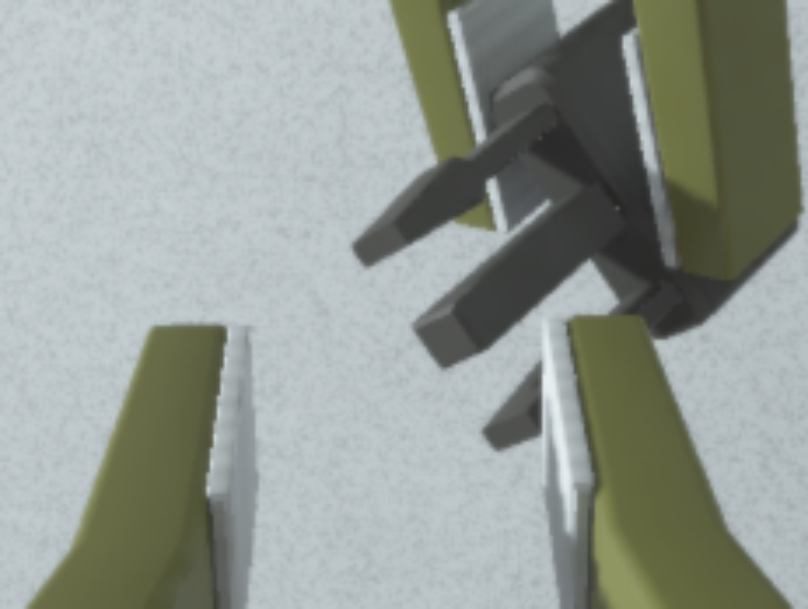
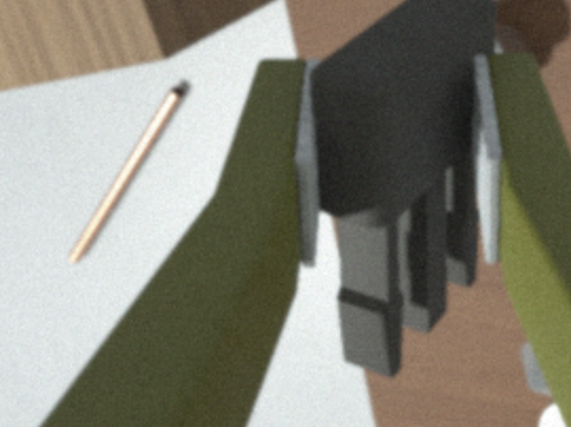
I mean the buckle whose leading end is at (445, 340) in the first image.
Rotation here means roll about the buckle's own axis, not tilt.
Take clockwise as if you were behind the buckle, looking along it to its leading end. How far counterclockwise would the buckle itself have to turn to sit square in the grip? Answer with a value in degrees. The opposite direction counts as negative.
31
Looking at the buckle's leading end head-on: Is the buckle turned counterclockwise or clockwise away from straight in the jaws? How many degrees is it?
Counterclockwise, 31°
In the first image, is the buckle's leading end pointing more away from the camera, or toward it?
Toward
